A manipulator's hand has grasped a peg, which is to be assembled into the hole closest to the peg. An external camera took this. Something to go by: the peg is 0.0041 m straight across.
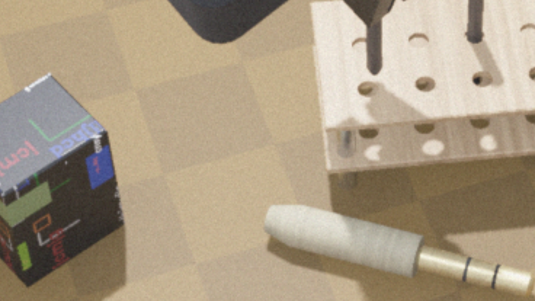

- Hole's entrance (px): (367, 89)
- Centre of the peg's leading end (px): (374, 72)
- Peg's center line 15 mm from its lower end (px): (373, 34)
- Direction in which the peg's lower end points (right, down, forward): [-0.07, 0.61, 0.79]
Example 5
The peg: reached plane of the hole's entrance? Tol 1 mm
No
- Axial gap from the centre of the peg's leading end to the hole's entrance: 3.1 mm
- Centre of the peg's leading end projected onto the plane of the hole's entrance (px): (374, 80)
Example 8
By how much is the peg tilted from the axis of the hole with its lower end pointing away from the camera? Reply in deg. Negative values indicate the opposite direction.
0
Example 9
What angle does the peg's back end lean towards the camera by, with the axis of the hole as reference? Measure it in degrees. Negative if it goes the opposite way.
0
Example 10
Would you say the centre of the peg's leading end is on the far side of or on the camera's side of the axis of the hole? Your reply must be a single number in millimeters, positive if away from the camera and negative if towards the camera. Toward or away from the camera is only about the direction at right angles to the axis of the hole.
+2.8
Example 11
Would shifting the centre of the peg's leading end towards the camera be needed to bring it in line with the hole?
Yes
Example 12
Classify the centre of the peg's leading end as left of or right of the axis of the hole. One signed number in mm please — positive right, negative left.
+1.8
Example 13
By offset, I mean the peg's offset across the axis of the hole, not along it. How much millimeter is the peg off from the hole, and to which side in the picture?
1.8 mm to the right
